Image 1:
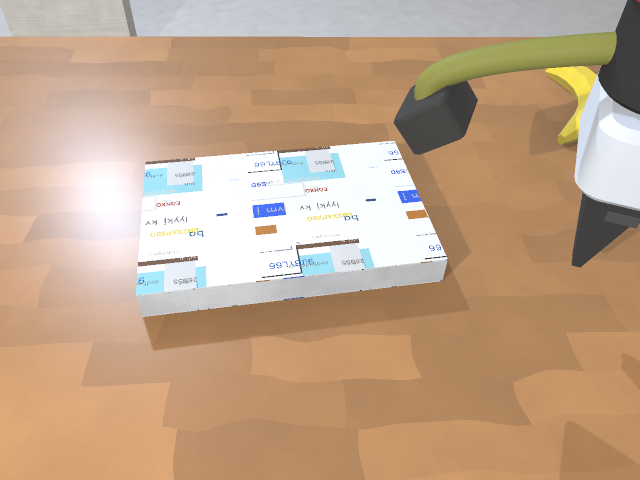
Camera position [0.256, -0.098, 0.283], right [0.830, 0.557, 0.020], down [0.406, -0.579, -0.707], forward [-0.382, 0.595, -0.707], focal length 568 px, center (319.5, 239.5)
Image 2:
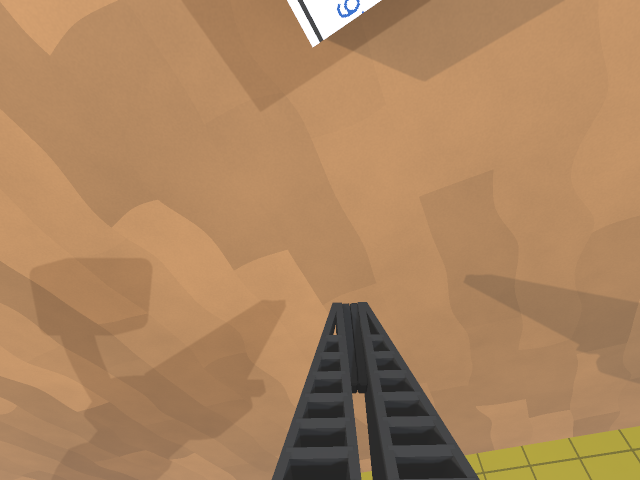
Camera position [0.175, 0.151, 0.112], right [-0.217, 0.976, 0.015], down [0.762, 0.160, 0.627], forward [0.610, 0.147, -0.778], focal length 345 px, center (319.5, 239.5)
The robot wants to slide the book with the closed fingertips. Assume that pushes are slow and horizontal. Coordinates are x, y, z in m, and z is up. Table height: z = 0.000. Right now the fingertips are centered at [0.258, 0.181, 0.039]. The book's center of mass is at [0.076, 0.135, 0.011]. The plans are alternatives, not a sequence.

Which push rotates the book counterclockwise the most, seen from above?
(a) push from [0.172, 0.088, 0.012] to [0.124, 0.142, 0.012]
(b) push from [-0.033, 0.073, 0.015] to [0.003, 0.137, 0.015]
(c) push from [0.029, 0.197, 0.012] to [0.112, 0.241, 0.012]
(a)

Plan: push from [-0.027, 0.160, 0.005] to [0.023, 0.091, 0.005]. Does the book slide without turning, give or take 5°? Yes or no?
No

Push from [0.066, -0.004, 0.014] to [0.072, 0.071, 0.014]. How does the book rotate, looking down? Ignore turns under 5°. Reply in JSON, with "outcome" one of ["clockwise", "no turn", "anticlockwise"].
{"outcome": "clockwise"}

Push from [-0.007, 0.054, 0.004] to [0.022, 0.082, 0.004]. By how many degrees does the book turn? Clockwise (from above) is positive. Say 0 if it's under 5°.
0

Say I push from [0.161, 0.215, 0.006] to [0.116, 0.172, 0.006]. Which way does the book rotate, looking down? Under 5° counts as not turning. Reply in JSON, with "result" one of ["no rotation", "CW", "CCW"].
{"result": "no rotation"}

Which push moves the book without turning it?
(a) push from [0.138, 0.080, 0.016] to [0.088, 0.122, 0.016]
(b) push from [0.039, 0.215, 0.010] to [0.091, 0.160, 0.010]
(a)
